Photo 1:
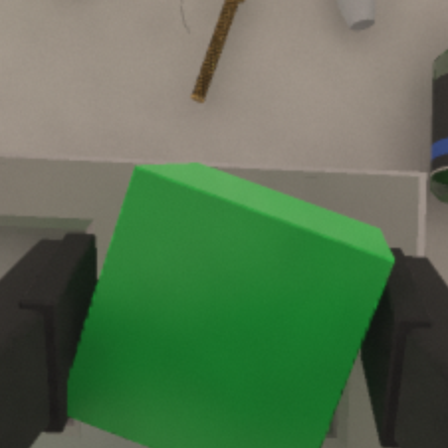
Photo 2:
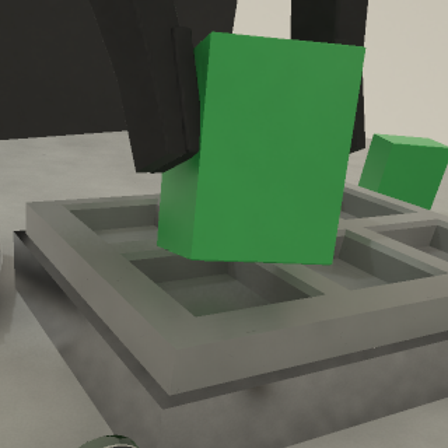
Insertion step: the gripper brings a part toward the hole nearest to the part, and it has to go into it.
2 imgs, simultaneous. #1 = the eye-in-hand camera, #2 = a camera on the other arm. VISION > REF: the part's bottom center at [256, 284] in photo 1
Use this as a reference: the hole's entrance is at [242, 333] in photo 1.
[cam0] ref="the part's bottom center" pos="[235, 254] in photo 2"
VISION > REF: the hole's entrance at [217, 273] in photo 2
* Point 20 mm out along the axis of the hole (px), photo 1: [241, 329]
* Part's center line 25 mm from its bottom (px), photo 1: [241, 306]
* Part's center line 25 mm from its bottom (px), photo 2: [245, 164]
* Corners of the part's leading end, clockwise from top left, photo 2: [156, 246], [269, 250], [331, 265], [190, 260]
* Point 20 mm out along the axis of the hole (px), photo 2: [229, 210]
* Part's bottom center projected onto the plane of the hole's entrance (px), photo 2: [229, 286]
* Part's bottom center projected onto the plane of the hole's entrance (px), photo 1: [256, 289]
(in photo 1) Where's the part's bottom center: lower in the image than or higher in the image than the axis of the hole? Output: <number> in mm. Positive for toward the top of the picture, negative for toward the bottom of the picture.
+9.4
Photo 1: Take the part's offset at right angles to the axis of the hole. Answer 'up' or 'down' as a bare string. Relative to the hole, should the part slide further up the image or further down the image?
down
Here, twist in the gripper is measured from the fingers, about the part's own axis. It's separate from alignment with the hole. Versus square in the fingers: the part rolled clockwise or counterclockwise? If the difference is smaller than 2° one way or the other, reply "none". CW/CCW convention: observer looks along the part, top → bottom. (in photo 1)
Clockwise
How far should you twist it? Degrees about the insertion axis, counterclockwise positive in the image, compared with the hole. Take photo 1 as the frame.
+18
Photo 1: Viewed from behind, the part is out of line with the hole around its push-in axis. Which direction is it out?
Clockwise
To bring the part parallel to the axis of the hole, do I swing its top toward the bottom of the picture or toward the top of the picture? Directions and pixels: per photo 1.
Up
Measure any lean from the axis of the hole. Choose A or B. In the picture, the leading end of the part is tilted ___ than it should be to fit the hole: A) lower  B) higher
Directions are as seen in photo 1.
B
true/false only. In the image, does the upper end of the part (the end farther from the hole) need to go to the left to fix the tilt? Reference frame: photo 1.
false
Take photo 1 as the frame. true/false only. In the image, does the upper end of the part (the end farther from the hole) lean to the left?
true
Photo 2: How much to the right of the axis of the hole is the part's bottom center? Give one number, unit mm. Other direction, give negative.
+4.2
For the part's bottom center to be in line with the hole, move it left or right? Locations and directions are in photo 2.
Left
